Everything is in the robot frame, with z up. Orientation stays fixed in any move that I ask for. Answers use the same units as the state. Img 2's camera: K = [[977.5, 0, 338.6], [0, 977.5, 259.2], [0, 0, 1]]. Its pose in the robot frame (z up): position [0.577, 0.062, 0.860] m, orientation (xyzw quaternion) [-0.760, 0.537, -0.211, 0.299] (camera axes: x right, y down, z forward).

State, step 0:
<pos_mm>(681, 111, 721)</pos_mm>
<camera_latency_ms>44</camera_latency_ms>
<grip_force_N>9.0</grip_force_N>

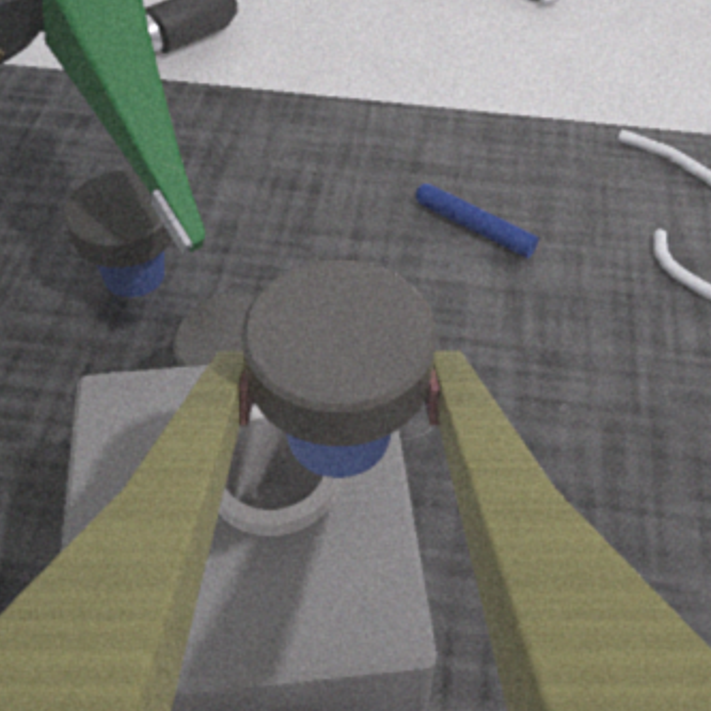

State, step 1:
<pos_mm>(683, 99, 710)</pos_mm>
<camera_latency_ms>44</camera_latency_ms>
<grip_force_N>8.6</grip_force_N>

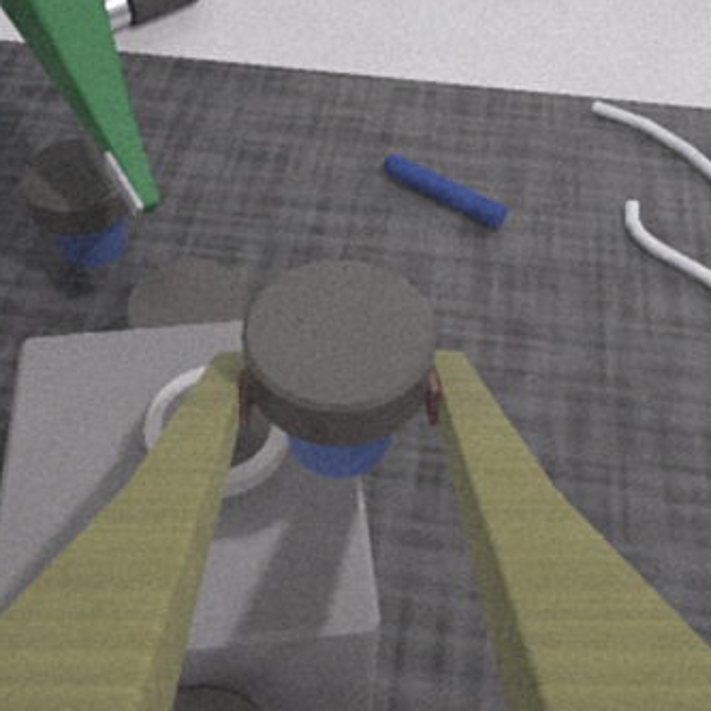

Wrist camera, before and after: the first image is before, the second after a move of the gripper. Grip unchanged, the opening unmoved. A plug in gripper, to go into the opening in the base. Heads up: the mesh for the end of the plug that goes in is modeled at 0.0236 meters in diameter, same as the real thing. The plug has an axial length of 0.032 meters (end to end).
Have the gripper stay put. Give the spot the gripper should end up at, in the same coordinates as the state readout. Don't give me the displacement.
(683, 99, 710)
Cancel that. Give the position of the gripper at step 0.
(681, 111, 721)
